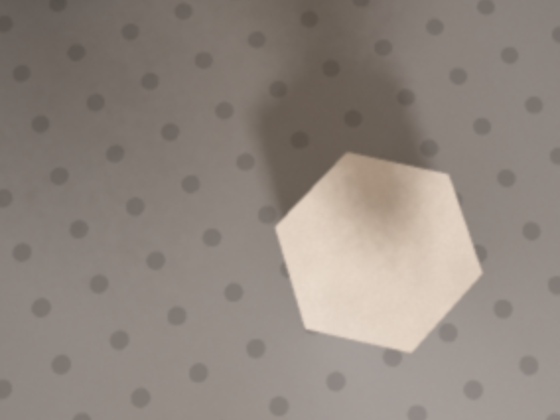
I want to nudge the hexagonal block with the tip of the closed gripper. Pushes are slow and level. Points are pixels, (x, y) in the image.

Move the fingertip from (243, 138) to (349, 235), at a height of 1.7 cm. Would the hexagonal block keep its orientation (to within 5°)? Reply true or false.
true
